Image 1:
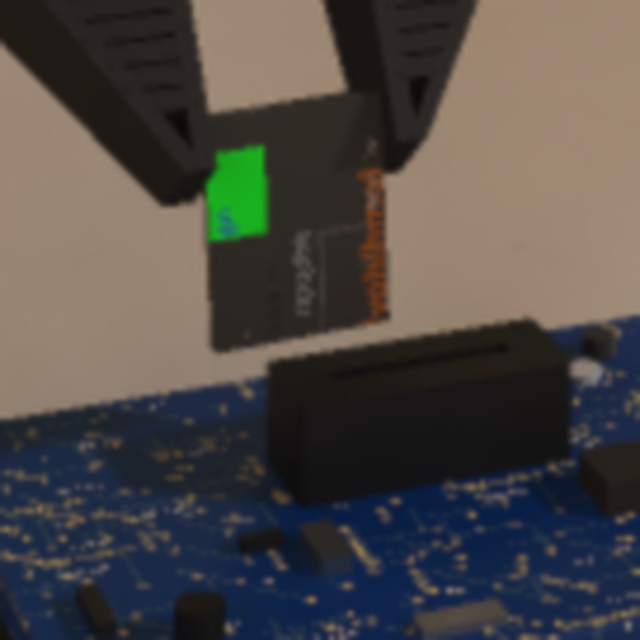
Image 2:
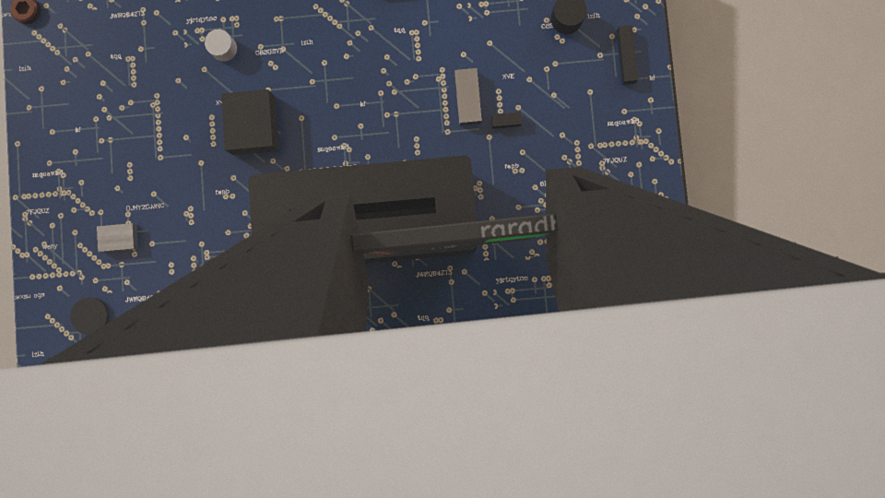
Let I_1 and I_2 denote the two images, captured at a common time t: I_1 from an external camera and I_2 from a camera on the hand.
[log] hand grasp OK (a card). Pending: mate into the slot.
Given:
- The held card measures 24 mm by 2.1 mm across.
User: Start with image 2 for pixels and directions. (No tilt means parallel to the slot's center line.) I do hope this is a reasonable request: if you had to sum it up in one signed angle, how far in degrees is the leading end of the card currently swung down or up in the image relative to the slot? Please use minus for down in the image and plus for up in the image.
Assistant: +3°
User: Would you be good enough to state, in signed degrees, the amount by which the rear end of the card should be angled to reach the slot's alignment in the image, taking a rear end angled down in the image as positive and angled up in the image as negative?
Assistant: -3°
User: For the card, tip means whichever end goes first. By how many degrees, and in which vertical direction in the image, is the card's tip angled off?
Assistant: 3° up
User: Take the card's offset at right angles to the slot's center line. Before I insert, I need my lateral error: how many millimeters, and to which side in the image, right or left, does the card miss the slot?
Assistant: 15 mm, right
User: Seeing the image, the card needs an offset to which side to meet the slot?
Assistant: The left
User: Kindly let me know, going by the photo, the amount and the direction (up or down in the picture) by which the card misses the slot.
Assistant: Down, 5 mm
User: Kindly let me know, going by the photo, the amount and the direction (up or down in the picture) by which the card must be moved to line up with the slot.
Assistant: Up, 5 mm
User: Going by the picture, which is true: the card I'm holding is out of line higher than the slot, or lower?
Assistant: lower
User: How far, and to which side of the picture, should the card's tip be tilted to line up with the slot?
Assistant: 2° to the right
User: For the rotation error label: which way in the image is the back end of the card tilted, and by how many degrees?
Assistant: Right, 2°
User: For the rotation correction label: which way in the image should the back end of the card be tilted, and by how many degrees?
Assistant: Left, 2°
